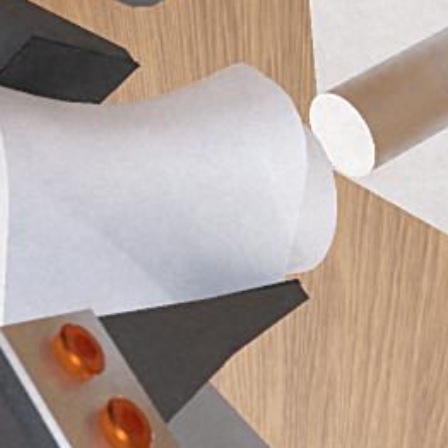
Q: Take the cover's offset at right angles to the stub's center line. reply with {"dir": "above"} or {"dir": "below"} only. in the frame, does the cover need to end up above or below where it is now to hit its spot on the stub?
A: {"dir": "above"}
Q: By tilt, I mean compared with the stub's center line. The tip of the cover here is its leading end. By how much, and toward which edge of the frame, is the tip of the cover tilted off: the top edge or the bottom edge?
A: 20.7° toward the bottom edge
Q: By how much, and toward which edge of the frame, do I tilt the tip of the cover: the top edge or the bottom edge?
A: 20.7° toward the top edge
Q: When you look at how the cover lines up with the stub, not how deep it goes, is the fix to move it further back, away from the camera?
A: Yes
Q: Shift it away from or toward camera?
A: Away
